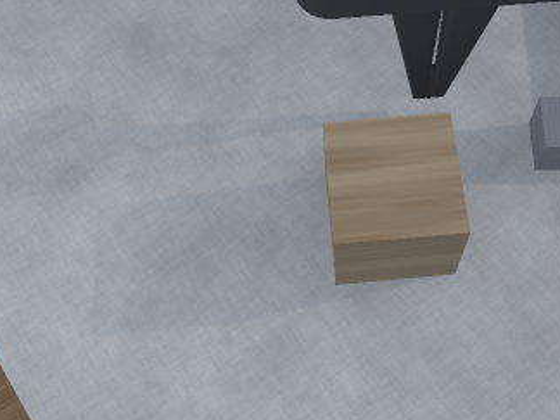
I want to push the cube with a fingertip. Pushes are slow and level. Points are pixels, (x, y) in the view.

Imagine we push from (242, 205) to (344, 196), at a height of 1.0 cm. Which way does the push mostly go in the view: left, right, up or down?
right

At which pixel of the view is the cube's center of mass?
(391, 200)

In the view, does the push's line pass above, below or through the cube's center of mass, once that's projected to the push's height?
Above it

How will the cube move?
It slides, and turns clockwise by about 15° (seen from above).
